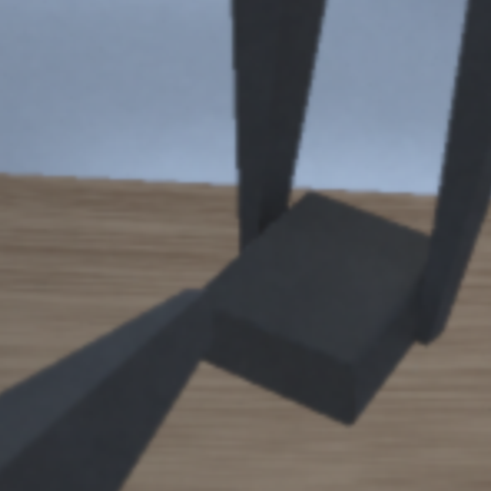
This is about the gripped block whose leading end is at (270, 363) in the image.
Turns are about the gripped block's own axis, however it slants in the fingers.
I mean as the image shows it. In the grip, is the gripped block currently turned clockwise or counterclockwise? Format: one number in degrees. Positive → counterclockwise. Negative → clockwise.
-5

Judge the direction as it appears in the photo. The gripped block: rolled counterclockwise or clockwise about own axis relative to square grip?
clockwise
